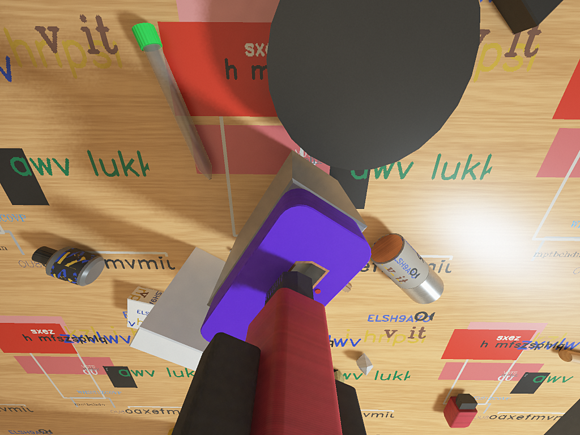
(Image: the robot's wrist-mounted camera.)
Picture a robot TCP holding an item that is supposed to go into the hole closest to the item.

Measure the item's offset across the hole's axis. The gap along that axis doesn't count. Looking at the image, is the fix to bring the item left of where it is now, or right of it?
The fix is to bring it right.
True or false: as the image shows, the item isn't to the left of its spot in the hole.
False
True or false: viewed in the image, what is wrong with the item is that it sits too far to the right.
False
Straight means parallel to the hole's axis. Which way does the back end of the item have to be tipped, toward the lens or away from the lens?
Toward the lens
